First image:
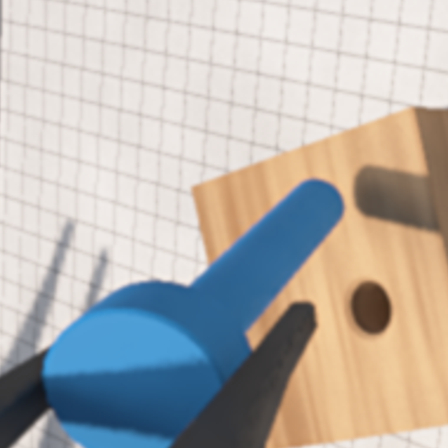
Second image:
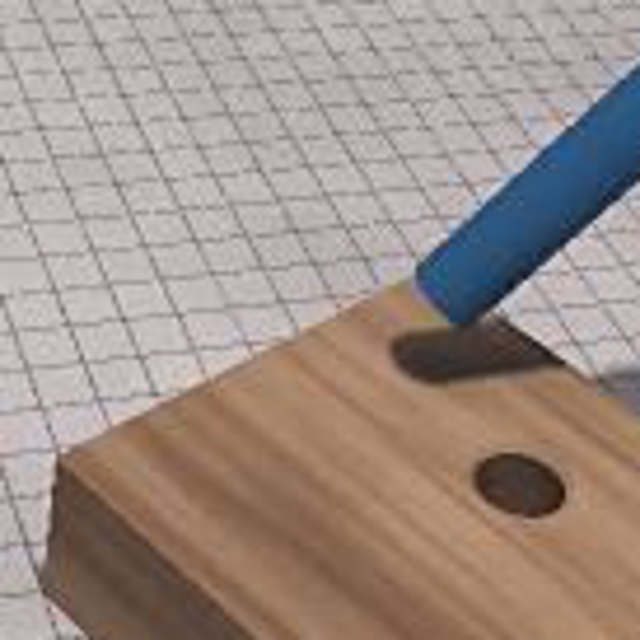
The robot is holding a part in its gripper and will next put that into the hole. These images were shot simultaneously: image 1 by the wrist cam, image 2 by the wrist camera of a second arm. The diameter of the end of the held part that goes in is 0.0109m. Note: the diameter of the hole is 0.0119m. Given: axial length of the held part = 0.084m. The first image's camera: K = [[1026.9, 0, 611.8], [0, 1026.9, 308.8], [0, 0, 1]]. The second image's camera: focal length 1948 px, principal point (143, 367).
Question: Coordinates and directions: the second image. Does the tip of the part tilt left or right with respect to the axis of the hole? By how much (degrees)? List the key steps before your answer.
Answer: Tip at (445, 295)
30 mm back along its center line: (613, 145)
If it were straight, that would be at (495, 103)
The difference has a component of 125.8 px right
At about 8.28 px/mm, that's 125.8 / 8.28 = 15.2 mm
Its tail end leans asin(15.2 / 30) = 30° that way, so its tip points left
So: left, 30°

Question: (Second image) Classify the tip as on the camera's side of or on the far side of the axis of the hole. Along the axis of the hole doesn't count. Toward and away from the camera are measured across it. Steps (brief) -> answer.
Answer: The second image: tip at (445, 295), hole at (521, 479)
The first image: tip at (317, 204), hole at (367, 308)
Let g be the gap along the axis, d the offset away from the second image's camera, and s the offset to the right in the second image
s ≈ -15.9 mm
In the second image it looks 20.0 mm out along the axis: 0.75 g + 0.66 d + 0.03 s = 20.0
In the first image it looks 6.0 mm out along the axis: 0.69 g - 0.6 d - 0.41 s = 6.0
Solving: g = 13.2 mm, d = 16.0 mm
So: far side

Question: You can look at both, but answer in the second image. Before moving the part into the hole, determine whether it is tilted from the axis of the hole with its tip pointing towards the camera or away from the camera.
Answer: towards
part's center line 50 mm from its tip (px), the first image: (231, 294)
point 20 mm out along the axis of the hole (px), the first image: (297, 320)
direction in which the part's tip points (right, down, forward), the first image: [0.00, -0.37, 0.93]
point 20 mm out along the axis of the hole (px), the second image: (558, 361)
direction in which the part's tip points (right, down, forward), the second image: [-0.62, 0.60, 0.51]
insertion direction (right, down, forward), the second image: [-0.10, 0.75, 0.65]
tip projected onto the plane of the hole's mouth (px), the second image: (425, 371)
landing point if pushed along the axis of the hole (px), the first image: (364, 202)

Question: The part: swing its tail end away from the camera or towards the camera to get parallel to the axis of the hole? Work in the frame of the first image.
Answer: away
